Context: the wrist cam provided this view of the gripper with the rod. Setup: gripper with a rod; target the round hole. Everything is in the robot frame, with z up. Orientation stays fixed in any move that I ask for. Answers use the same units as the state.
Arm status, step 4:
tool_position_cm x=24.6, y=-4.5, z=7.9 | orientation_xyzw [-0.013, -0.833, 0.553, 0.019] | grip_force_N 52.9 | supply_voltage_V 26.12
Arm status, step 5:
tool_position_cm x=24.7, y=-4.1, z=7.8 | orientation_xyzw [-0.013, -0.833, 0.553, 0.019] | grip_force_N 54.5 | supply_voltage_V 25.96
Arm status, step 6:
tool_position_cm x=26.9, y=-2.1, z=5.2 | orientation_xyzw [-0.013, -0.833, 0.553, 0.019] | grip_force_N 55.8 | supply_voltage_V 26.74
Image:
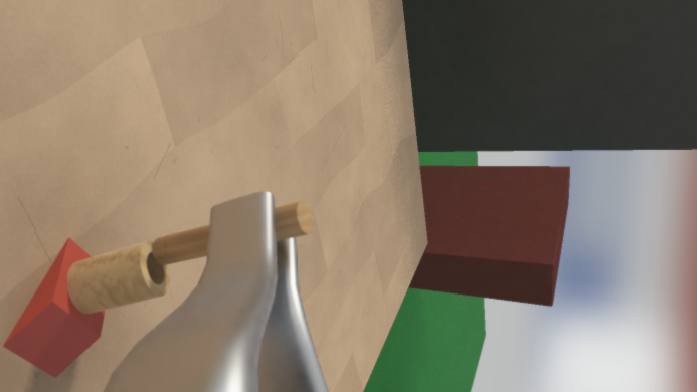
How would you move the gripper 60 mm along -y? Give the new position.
x=26.9, y=-8.1, z=5.2
